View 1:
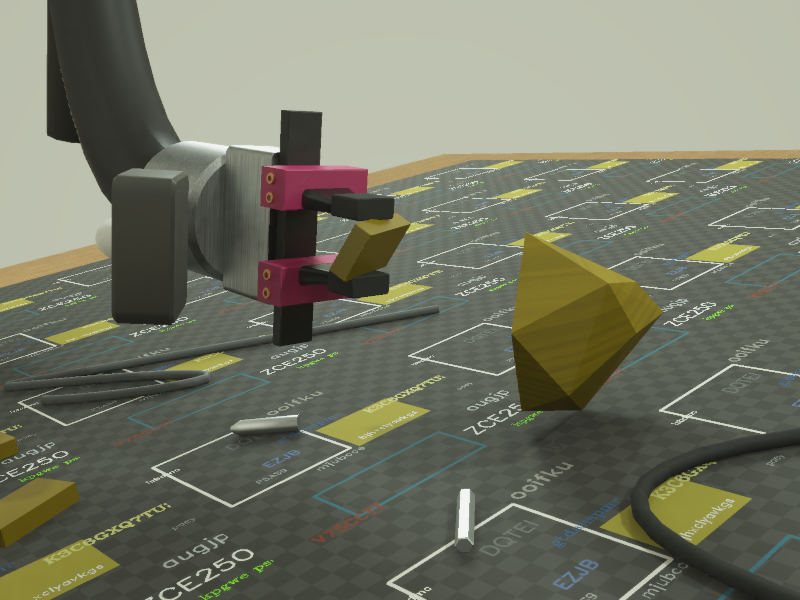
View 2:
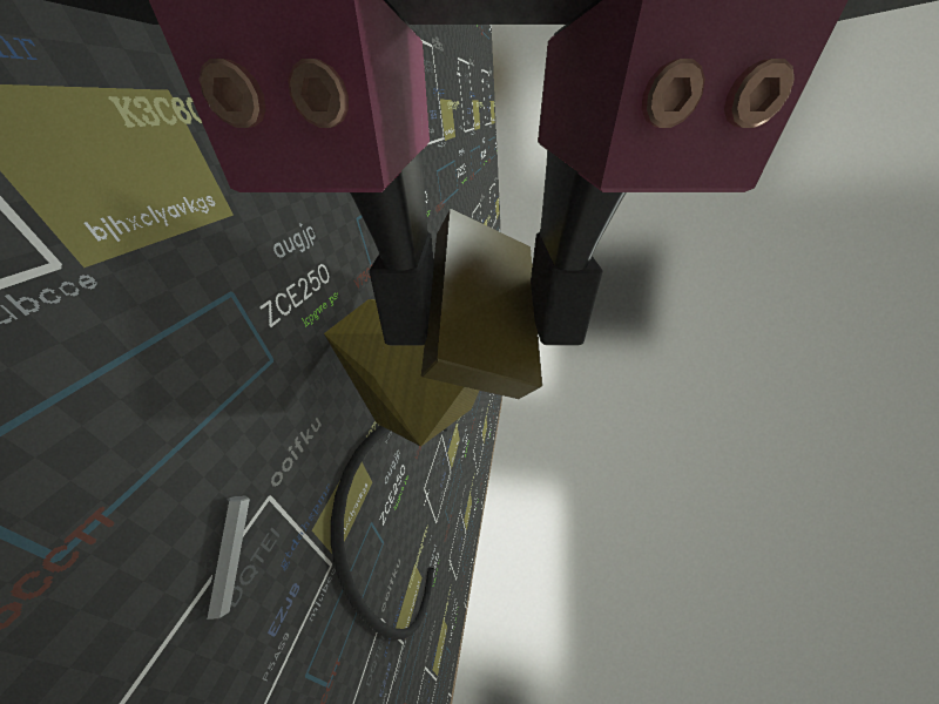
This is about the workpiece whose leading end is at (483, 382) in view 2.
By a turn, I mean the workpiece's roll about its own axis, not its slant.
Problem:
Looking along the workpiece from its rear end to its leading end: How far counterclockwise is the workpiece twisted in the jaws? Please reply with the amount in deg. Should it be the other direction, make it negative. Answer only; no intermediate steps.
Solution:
+28.3
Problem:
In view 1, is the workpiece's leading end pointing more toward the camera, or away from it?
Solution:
toward
